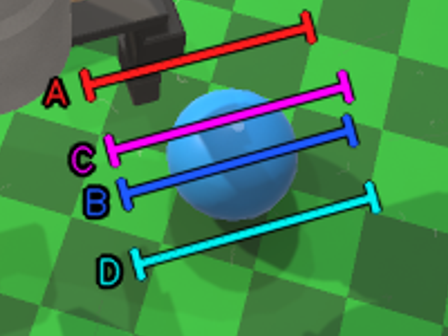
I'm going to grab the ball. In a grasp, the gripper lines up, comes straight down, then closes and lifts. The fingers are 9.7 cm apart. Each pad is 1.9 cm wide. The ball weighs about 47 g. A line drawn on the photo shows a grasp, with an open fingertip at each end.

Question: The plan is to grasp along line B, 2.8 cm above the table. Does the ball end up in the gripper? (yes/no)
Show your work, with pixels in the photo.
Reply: Open fingertips: [124, 194] and [350, 130]
Way in: clear.
The fingers overlap it by 2.5 cm from their tips.
Width at the pads: 5.3 cm
Once gripped, the pads press on it about 10° from head-on.
Weight: about 47 g
Center of mass: [232, 154], 0.5 cm horizontally from the middle of where it's gripped
The pads can hold that.
Answer: yes
